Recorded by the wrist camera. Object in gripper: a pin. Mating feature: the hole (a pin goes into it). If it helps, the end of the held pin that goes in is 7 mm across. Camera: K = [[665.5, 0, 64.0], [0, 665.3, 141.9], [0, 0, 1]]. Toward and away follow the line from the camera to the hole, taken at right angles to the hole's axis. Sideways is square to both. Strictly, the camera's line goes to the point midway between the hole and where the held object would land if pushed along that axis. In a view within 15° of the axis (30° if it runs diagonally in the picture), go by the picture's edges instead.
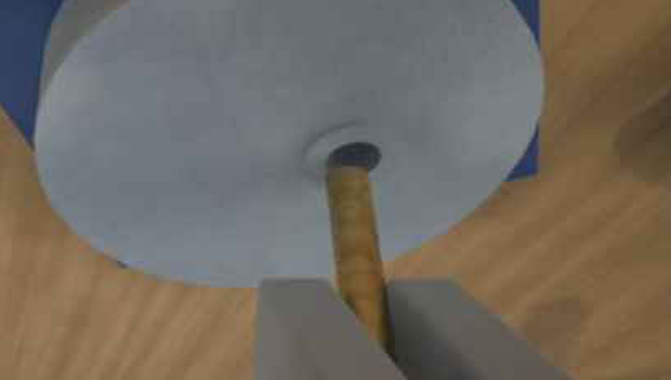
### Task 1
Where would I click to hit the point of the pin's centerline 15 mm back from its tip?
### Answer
(357, 257)
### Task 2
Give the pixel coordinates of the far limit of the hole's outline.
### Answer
(358, 176)
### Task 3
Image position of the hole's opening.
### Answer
(353, 160)
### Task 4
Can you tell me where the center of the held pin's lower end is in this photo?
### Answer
(346, 177)
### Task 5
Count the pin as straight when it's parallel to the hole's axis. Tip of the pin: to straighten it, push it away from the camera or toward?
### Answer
Away
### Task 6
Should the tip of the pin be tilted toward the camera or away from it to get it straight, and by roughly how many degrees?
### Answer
Away from the camera, 8°
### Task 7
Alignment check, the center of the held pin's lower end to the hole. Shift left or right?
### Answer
Right
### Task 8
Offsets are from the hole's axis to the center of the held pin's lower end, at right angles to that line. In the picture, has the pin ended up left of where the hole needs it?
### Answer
Yes
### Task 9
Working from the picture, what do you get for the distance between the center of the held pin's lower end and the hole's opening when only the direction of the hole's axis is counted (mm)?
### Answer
2.1
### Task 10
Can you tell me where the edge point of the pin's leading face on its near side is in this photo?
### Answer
(342, 167)
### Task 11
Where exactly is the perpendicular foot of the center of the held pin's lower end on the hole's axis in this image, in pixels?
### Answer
(356, 169)
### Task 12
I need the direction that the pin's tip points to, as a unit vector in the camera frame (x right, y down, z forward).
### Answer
[0.12, -0.83, 0.54]
